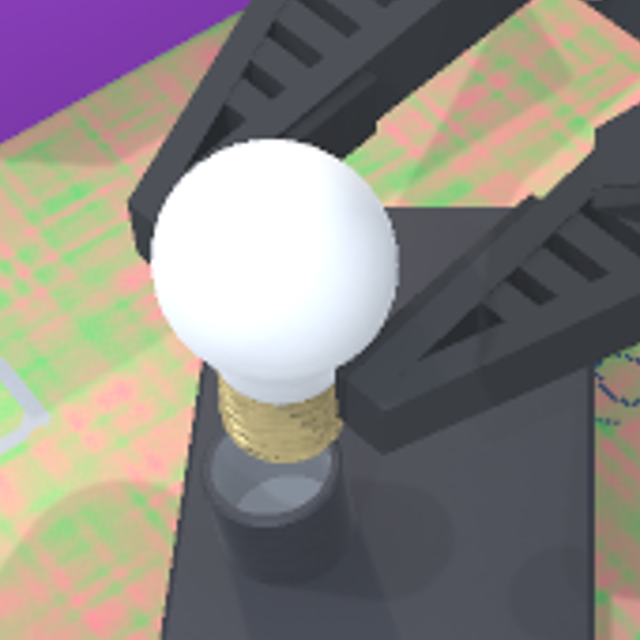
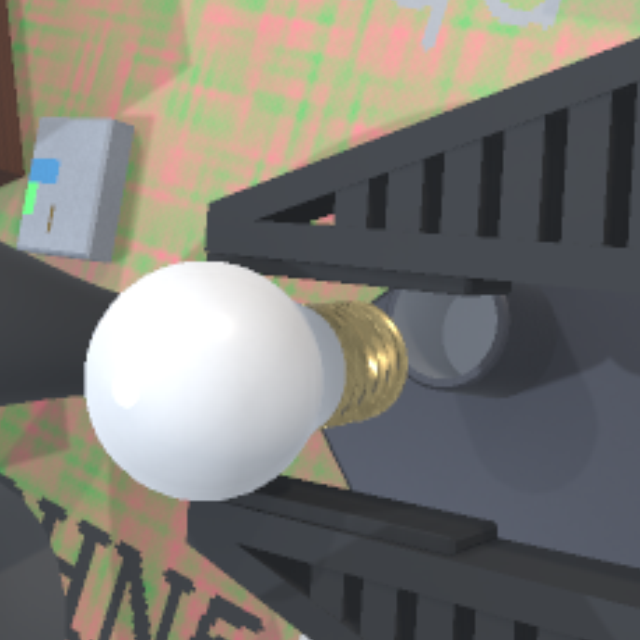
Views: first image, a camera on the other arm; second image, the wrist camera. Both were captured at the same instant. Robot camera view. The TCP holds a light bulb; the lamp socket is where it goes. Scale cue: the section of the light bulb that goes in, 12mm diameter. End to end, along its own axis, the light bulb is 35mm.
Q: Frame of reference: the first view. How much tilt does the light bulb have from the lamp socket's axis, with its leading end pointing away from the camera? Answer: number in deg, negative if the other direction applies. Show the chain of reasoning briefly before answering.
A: If it were straight, the light bulb would be seen about 36° from end-on
It's seen about 29° from end-on
Its back end leans 36 - 29 = 7° nearer to the camera, so its leading end points further from the camera
=> 7
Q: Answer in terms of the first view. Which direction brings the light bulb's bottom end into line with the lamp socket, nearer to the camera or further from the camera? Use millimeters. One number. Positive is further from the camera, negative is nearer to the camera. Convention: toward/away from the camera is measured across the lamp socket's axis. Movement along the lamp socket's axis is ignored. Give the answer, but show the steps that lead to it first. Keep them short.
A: The first view: leading end at (284, 411), lamp socket at (271, 464)
The second view: leading end at (357, 360), lamp socket at (443, 321)
Let g be the gap along the axis, d the offset away from the first view's camera, and s the offset to the right in the first view
s ≈ 2.6 mm
In the first view it looks 4.5 mm out along the axis: 0.56 g + 0.83 d - 0.01 s = 4.5
In the second view it looks 7.2 mm out along the axis: 0.47 g - 0.4 d - 0.79 s = 7.2
Solving: g = 15.5 mm, d = -5.0 mm
=> 5.0
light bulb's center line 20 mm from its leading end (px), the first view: (278, 296)
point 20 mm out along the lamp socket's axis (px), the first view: (239, 349)
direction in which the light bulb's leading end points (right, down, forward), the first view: [-0.12, 0.45, 0.88]
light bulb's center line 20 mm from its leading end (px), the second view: (237, 375)
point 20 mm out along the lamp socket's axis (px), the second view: (347, 298)
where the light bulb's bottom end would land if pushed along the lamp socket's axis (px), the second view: (431, 372)
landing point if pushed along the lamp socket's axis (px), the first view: (306, 497)
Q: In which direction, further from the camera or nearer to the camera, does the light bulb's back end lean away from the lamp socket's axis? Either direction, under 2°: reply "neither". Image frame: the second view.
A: neither
